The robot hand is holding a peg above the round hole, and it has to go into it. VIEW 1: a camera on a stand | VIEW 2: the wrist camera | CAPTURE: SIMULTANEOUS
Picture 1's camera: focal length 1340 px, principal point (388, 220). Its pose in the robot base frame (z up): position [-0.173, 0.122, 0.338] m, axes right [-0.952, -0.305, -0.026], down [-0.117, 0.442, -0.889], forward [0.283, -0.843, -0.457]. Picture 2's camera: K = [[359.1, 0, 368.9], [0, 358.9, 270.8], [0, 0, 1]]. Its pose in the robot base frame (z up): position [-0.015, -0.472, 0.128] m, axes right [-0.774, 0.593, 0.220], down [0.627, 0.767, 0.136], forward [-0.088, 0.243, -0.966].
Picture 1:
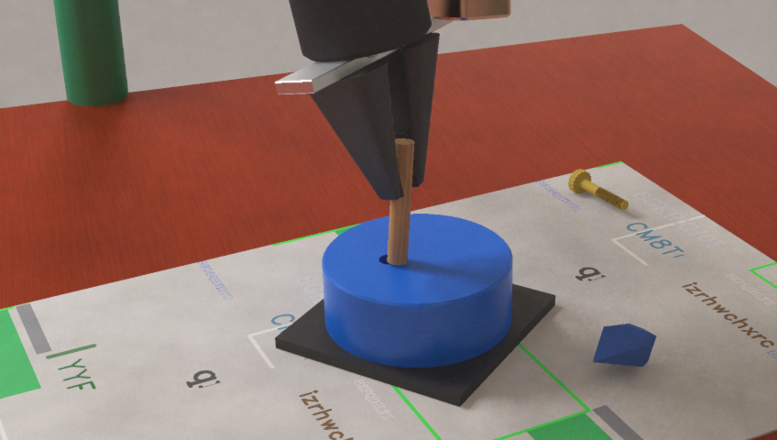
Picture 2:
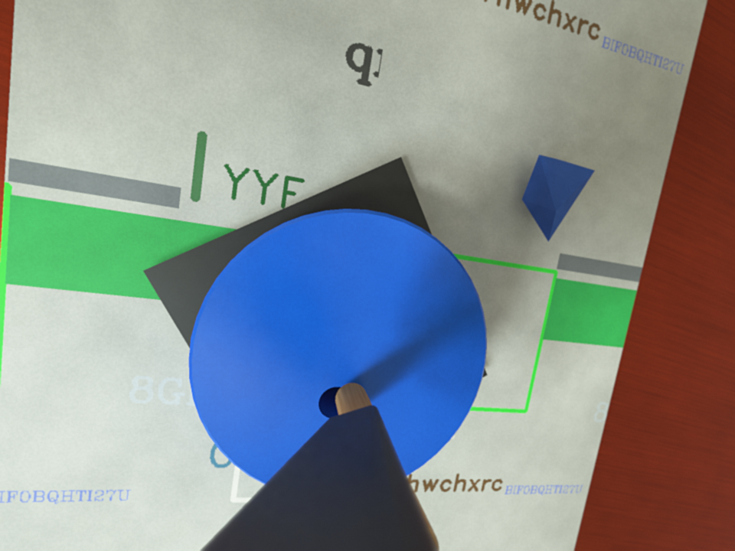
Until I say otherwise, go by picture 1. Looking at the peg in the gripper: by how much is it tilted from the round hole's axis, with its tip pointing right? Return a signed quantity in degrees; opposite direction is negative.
-4

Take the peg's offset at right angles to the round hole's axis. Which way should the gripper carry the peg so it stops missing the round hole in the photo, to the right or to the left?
It should carry it to the left.

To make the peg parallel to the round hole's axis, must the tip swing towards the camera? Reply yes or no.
No

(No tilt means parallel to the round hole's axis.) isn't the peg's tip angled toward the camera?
yes

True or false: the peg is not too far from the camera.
True

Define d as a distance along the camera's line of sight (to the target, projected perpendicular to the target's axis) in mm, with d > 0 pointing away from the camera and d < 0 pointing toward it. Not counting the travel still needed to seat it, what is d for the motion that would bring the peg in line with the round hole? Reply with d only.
3.4

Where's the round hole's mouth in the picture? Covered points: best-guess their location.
(389, 259)

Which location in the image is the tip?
(397, 261)

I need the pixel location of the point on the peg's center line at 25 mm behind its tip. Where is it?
(400, 213)

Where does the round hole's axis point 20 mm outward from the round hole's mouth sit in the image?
(388, 222)

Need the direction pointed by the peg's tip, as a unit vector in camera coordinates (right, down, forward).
[-0.05, 0.93, 0.37]

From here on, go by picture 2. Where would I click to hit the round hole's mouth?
(335, 402)

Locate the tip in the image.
(351, 398)

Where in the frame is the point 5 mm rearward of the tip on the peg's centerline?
(353, 404)

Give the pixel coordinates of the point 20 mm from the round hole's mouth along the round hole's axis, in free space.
(345, 441)

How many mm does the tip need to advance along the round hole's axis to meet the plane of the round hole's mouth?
0.8 mm

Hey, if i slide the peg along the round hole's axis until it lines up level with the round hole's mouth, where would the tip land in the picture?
(350, 397)

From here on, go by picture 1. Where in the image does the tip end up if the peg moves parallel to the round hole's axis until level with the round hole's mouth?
(397, 262)
